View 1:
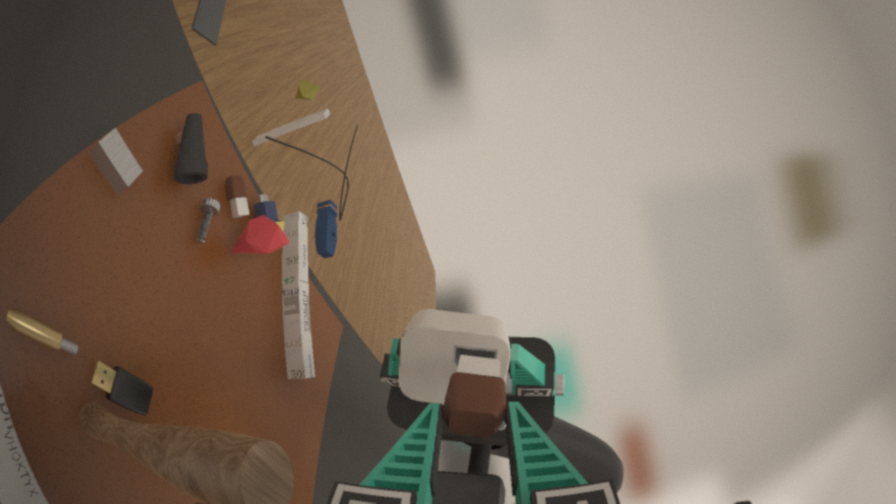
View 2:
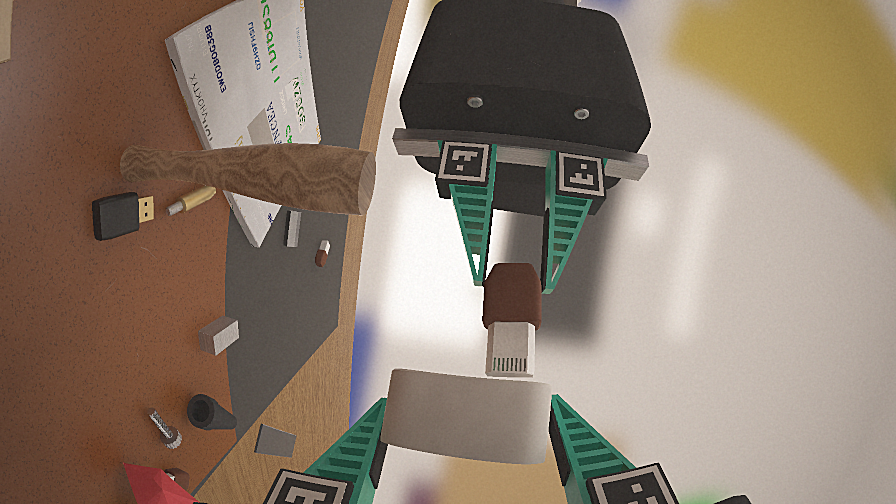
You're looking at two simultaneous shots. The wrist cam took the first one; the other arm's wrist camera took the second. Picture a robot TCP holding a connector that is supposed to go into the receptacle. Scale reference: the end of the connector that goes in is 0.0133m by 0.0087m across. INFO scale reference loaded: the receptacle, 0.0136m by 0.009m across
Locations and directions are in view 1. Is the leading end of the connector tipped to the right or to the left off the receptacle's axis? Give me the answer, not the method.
right
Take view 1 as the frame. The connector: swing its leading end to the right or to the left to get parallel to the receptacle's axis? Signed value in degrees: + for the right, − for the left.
-2
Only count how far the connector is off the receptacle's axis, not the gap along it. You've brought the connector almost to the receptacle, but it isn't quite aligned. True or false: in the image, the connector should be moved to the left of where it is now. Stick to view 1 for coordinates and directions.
True
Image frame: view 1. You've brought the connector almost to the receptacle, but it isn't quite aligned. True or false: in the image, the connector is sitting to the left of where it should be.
False
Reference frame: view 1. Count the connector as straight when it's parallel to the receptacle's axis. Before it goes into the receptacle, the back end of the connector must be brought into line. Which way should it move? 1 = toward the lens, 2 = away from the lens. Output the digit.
2
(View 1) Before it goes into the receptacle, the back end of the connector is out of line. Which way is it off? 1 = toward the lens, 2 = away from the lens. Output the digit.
1
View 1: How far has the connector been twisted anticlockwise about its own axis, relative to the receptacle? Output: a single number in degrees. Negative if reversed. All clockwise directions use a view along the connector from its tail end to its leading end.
0
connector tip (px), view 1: (478, 368)
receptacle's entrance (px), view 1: (474, 360)
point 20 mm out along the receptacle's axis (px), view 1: (472, 391)
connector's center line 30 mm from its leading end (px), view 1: (473, 418)
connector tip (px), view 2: (509, 375)
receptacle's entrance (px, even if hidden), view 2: (502, 386)
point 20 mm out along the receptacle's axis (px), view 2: (508, 317)
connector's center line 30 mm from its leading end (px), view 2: (513, 275)
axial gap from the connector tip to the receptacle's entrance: 3.2 mm
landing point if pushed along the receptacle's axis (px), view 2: (508, 386)
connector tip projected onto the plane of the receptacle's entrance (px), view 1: (478, 363)
